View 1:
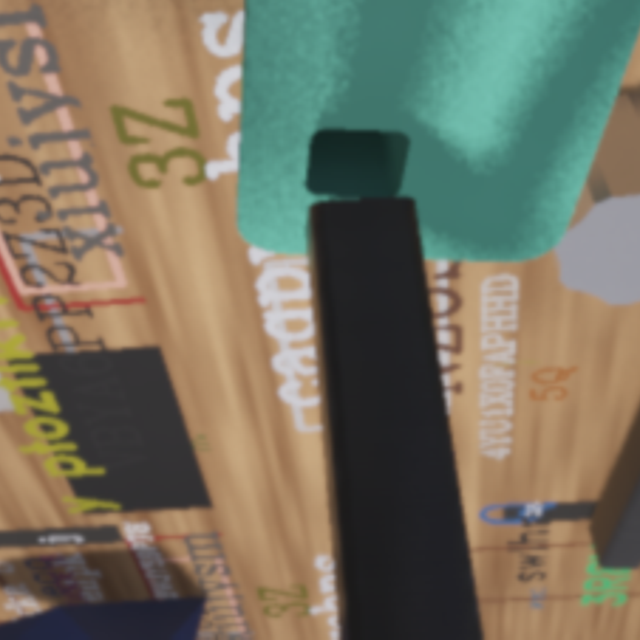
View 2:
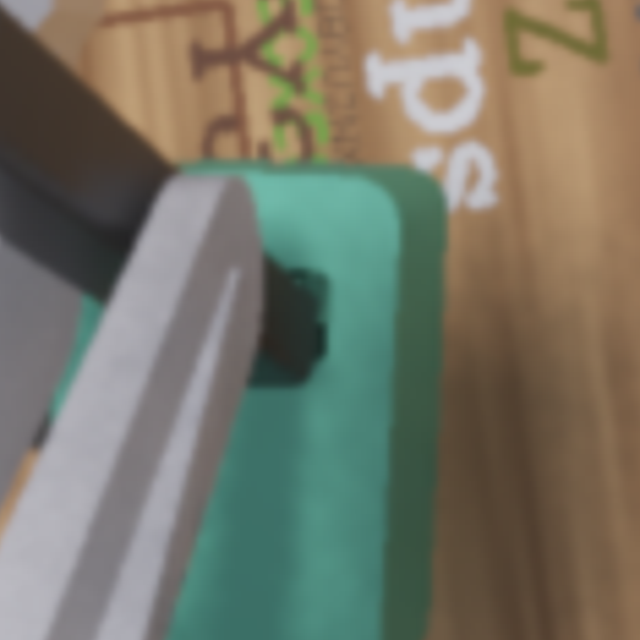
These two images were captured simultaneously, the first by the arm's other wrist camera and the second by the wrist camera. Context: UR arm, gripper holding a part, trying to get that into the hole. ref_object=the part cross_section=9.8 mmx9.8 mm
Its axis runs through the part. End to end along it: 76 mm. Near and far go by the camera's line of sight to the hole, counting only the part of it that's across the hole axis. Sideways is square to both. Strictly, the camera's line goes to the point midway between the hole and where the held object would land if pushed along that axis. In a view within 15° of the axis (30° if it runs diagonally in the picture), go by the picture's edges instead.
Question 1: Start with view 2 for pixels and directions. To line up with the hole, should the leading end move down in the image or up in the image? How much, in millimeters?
Up, 1.5 mm
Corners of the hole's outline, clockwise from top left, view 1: [311, 127], [412, 131], [398, 199], [303, 195]
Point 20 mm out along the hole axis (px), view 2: [230, 341]
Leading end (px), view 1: [358, 215]
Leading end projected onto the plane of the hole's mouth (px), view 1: [352, 154]
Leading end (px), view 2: [269, 338]
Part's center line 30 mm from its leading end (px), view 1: [405, 611]
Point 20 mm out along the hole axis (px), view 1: [376, 347]
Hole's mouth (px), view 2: [282, 316]
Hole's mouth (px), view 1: [356, 164]

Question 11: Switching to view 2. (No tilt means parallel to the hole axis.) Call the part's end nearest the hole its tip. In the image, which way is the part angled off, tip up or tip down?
Tip down

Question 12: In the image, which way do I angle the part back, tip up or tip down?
Tip up

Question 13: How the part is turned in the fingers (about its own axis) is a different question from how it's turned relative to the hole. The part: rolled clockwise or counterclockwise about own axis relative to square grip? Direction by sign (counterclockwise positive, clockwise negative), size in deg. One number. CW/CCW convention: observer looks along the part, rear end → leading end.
-0.6
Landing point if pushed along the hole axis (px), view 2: [287, 329]
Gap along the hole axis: 7.5 mm
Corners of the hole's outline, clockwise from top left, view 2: [237, 266], [332, 270], [327, 365], [232, 362]
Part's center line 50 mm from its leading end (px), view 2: [75, 187]

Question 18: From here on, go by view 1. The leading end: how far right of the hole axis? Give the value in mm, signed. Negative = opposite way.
-0.3

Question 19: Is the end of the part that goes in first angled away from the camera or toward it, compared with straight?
toward

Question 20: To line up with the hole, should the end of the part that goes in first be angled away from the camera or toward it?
away
